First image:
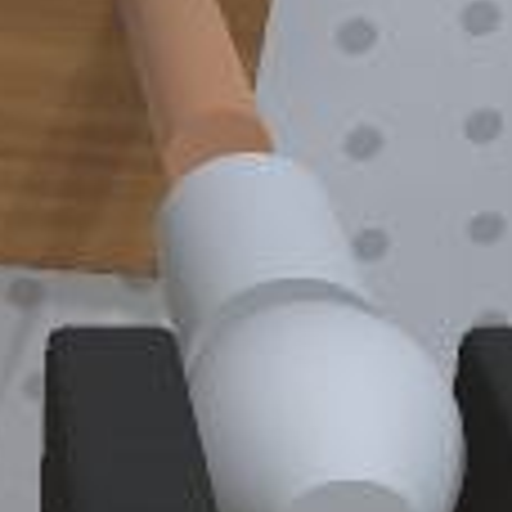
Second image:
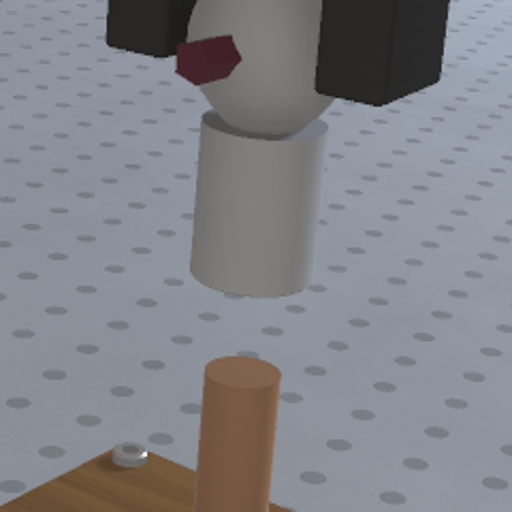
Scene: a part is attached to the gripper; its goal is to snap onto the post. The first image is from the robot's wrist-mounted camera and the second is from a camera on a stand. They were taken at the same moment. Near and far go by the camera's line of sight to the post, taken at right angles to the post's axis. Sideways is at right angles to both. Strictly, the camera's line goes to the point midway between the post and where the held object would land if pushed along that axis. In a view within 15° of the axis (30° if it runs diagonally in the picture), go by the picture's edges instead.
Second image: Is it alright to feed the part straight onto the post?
Yes. It's lined up and straight, so push it straight on.
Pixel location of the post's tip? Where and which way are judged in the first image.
(219,158)
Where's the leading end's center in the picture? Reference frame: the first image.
(243,231)
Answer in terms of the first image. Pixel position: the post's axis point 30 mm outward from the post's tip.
(271,314)
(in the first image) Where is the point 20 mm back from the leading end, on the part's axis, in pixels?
(281,347)
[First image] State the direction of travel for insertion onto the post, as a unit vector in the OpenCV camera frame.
[0.00, -0.44, 0.90]
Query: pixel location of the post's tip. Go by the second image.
(242,371)
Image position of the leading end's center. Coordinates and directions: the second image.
(251,275)
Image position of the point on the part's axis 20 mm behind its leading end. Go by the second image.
(263,141)
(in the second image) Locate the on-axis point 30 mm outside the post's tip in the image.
(260,176)
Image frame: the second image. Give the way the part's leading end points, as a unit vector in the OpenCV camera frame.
[-0.07, 0.94, 0.32]
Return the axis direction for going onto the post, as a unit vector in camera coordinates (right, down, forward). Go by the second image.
[-0.07, 0.94, 0.32]
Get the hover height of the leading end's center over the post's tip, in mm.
15.2 mm
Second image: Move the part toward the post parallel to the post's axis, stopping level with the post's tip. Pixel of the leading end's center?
(242,371)
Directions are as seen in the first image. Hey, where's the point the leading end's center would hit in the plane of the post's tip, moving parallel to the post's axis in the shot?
(219,158)
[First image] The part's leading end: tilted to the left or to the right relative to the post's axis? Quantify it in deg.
0°
